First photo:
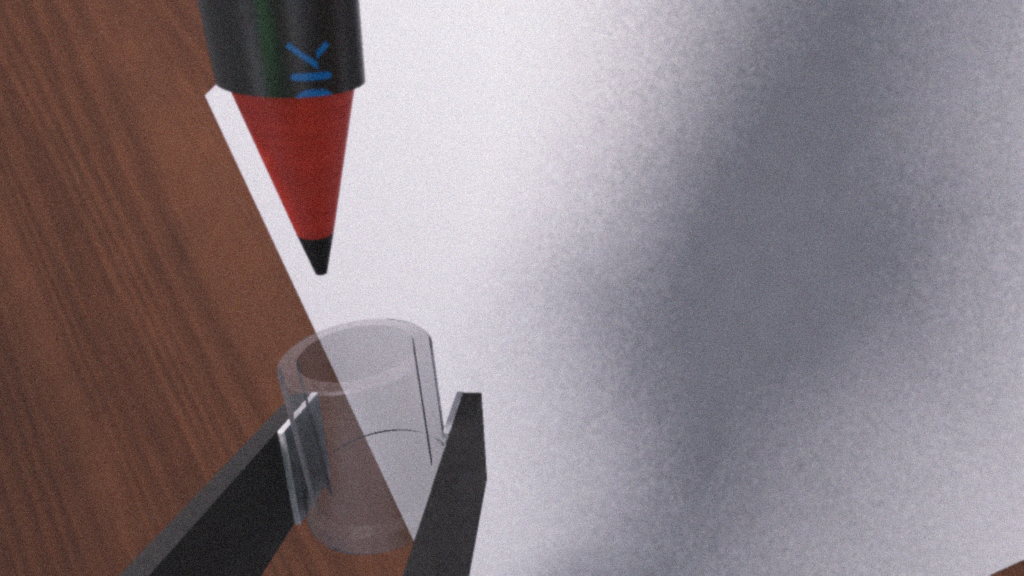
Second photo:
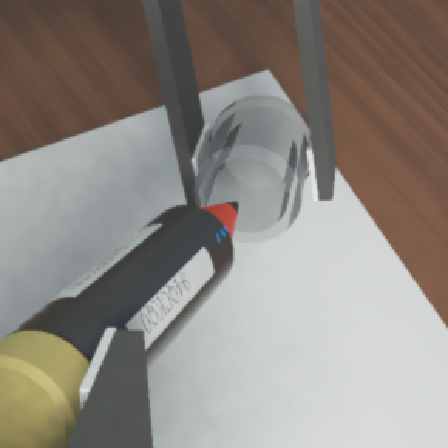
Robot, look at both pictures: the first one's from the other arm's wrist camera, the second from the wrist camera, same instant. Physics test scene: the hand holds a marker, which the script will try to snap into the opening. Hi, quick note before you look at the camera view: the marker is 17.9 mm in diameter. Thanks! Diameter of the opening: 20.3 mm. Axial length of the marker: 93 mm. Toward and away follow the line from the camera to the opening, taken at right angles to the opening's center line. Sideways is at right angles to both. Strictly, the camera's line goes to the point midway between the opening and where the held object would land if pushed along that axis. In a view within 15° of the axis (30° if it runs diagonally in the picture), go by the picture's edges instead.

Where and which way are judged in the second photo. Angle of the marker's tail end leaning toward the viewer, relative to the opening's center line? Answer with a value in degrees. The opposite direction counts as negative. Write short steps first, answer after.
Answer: Leading end at x=235, y=205
50 mm back along its center line: x=146, y=291
If it were straight, that would be at x=192, y=335
The difference has a component of 23.2 px toward the viewer
At about 4.78 px/mm, that's 23.2 / 4.78 = 4.9 mm
Its tail end leans asin(4.9 / 50) = 6° that way, so its leading end points away from the viewer
Answer: 6
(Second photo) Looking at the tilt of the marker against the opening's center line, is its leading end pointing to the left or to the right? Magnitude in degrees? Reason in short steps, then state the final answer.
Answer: Leading end at x=235, y=205
50 mm back along its center line: x=146, y=291
If it were straight, that would be at x=192, y=335
The difference has a component of 56.6 px to the left
At about 5.83 px/mm, that's 56.6 / 5.83 = 9.7 mm
Its tail end leans asin(9.7 / 50) = 11° that way, so its leading end points to the right
Answer: 11 deg right
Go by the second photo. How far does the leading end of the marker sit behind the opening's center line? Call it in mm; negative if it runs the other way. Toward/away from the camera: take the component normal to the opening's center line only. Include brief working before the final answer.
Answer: The second photo: leading end at x=235, y=205, opening at x=247, y=196
The first photo: leading end at x=321, y=272, opening at x=356, y=350
Let g be the gap along the axis, d the offset away from the second photo's camera, and s the offset to the right in the second photo
s ≈ -2.0 mm
In the second photo it looks 2.8 mm out along the axis: 0.46 g + 0.89 d + 0.01 s = 2.8
In the first photo it looks 13.0 mm out along the axis: 0.89 g + 0.31 d + 0.33 s = 13.0
Solving: g = 17.4 mm, d = -5.8 mm
Answer: -5.8
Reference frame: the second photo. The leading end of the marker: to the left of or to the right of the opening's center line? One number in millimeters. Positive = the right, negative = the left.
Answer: -2.0
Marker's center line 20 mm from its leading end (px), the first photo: x=302, y=146
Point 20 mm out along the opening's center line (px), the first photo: x=335, y=243
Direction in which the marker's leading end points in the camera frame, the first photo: [-0.06, 0.84, 0.54]
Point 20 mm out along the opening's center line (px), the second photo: x=235, y=235
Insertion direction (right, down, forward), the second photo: [0.16, -0.42, 0.89]
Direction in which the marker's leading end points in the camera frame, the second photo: [0.32, -0.27, 0.91]
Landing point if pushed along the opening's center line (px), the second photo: x=245, y=173
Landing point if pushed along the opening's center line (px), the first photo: x=341, y=369
